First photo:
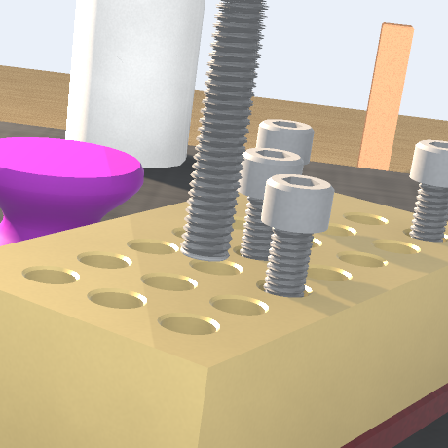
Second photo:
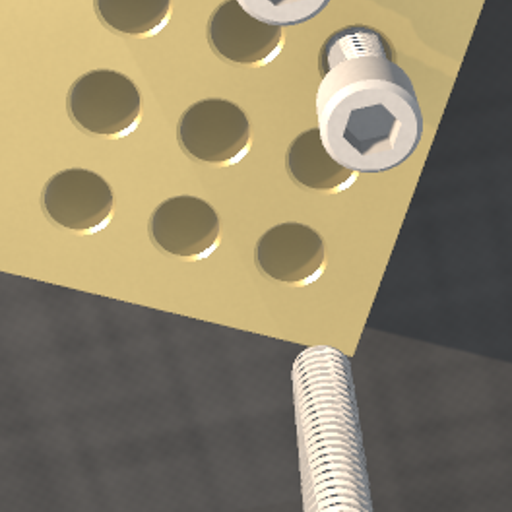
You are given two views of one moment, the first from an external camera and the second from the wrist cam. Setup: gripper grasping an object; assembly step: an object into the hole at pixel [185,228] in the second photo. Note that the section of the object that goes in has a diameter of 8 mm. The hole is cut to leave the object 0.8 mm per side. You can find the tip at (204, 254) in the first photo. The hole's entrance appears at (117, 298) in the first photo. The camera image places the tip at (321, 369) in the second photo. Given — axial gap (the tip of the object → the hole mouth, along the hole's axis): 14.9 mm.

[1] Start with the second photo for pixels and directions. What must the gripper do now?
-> Shift the object 18.4 mm to the left and 12.6 mm nearer to the camera. Then guide it straight in.
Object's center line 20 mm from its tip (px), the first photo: (223, 127)
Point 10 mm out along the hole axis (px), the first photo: (122, 243)
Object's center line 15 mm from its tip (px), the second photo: (330, 443)
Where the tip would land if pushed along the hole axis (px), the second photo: (315, 304)
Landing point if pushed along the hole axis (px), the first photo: (192, 342)
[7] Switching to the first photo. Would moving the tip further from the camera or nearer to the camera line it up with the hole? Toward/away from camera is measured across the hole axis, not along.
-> Further
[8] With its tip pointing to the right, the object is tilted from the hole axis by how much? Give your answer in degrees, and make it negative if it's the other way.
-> -1
